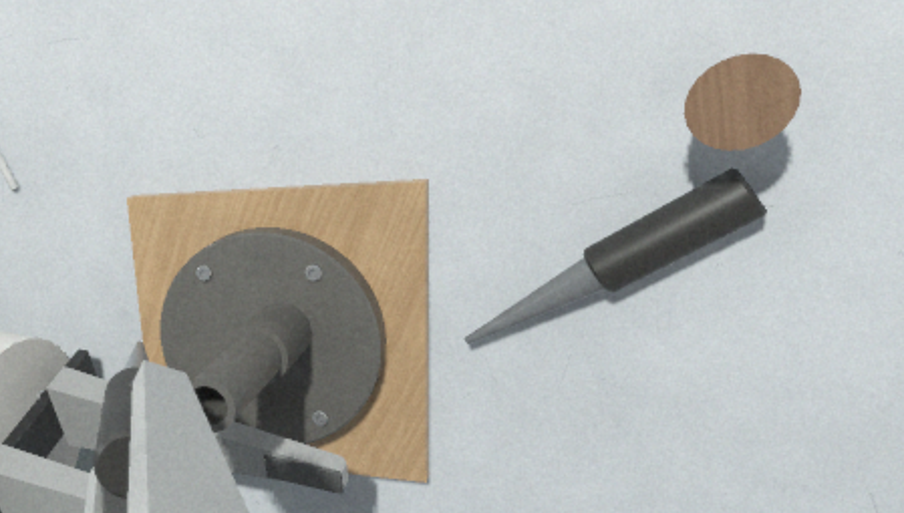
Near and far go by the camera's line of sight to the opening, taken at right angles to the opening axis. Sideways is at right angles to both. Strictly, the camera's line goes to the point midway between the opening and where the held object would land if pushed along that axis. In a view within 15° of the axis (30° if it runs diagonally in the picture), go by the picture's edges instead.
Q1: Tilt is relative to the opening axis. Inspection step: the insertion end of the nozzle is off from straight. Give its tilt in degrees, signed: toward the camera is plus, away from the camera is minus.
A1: -20°
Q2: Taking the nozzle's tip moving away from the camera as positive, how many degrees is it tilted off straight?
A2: 20°
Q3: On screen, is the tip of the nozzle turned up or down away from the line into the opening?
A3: up
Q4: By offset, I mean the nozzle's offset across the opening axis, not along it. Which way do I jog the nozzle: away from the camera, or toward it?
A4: toward
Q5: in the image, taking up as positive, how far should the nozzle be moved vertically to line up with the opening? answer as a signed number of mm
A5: -26.9 mm
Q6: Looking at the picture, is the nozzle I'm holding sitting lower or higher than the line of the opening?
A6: higher
